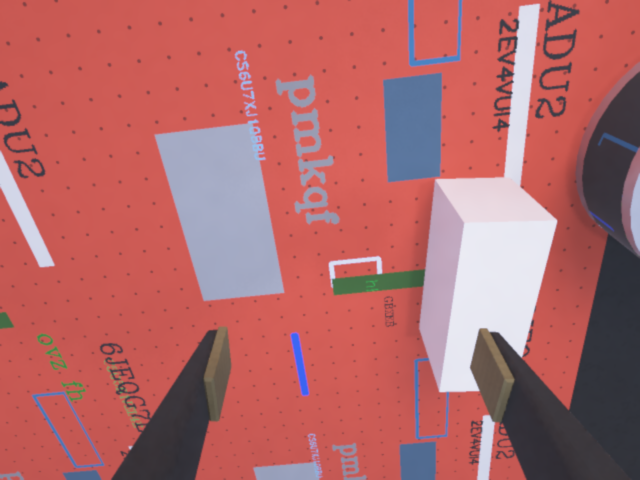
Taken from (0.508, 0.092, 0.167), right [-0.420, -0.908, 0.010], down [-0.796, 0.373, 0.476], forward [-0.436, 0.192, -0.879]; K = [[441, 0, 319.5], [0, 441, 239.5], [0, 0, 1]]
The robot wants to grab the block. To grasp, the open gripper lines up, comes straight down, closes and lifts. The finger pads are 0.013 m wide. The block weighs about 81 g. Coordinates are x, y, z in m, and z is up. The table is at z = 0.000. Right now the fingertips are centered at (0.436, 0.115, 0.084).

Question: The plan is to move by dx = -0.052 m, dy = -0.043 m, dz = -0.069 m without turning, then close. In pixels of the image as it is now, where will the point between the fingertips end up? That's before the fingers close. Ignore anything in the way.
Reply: (484, 284)

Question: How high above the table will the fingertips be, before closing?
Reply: 0.015 m

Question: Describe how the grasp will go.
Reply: It's held firmly, and lifts cleanly.

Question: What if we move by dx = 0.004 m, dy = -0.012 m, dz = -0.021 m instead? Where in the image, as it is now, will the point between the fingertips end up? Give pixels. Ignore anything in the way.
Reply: (379, 272)

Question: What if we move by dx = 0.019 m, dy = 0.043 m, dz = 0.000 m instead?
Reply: (159, 350)
